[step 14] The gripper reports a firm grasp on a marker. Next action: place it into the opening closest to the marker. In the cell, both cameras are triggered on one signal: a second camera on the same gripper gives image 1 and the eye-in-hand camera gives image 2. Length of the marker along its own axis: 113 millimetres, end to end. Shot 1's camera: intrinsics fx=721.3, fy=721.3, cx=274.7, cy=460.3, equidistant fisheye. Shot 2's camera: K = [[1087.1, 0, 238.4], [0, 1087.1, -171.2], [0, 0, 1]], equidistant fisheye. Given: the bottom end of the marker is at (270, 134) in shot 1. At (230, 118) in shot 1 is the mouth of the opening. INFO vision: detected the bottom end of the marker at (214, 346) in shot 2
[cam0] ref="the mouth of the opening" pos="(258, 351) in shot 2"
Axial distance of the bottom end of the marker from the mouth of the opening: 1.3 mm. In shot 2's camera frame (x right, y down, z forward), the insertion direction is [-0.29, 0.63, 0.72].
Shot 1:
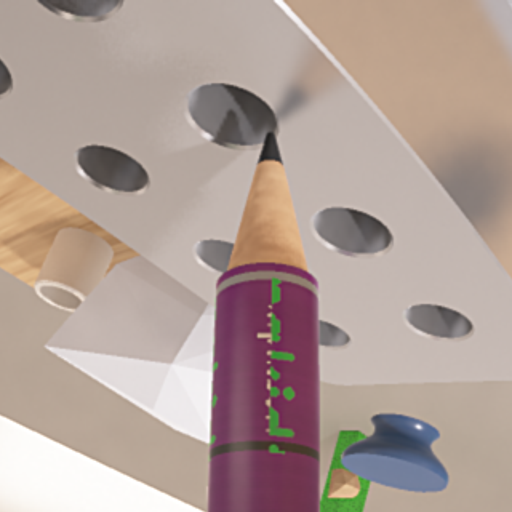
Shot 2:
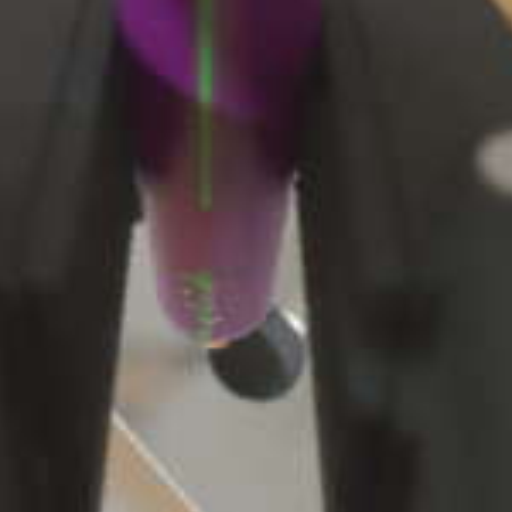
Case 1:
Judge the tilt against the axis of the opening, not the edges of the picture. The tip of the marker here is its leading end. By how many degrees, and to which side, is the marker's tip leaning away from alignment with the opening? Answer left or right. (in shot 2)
15 degrees, right
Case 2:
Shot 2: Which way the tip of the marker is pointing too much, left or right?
It points too much to the right.
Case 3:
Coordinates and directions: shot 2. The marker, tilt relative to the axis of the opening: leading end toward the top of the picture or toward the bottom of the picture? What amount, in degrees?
1° down
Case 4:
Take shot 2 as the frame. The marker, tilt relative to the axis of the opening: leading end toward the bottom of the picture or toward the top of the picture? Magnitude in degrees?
1° down
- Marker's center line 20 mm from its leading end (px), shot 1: (267, 273)
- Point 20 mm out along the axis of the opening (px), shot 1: (176, 244)
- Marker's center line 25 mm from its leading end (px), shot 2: (215, 276)
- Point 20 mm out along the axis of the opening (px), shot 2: (319, 306)
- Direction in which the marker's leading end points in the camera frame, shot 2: [-0.02, 0.68, 0.73]
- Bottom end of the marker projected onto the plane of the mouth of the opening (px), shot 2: (211, 348)
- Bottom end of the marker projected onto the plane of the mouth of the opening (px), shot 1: (273, 127)
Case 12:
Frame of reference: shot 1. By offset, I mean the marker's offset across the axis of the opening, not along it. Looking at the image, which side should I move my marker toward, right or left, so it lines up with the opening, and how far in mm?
Left, 5.5 mm
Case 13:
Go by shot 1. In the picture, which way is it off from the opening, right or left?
right
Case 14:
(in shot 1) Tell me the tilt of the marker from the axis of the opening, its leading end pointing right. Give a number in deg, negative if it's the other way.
-15
